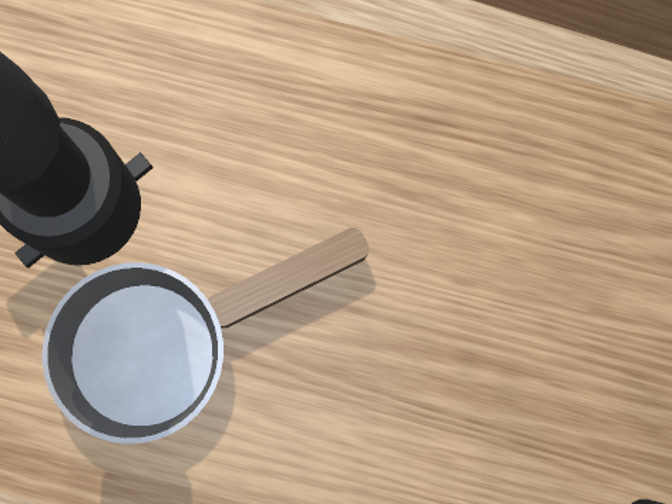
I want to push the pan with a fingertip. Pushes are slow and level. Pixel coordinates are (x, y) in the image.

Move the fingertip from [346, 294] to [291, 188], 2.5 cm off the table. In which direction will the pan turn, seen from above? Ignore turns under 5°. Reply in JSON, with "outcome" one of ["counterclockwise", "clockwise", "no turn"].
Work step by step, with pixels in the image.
In the image, it goes mostly up.
The center of mass is at [154, 346]. Projected to the push's height, it's at [150, 345].
The push's line passes right of the center of mass.
Pushing up, right of the center of mass, turns it counterclockwise.
Answer: {"outcome": "counterclockwise"}
